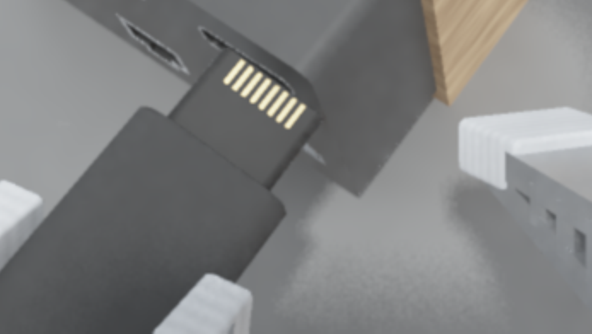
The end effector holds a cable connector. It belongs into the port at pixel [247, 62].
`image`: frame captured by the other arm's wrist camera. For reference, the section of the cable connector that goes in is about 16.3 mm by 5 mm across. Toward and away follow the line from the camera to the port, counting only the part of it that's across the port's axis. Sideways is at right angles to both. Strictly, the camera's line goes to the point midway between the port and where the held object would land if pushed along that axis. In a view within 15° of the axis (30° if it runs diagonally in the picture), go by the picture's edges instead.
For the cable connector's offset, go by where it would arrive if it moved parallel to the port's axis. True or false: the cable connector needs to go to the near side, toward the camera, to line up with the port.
False
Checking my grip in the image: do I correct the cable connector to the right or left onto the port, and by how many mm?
Left, 4.9 mm
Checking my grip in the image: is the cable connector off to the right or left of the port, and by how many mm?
Right, 4.9 mm
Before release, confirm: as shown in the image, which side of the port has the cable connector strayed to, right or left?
Right
